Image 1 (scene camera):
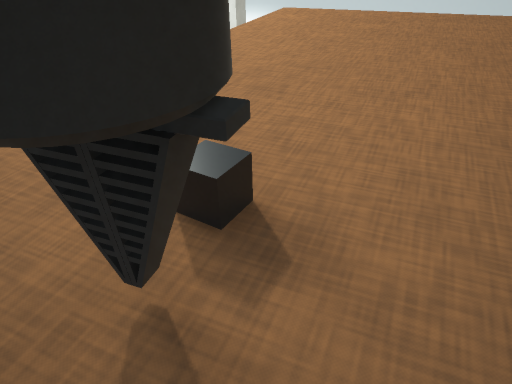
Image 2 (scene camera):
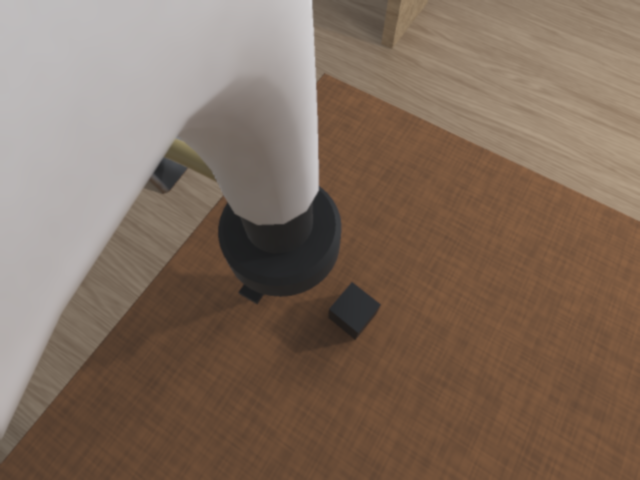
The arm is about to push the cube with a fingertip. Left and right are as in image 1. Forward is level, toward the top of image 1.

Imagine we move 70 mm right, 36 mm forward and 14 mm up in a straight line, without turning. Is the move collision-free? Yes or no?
Yes
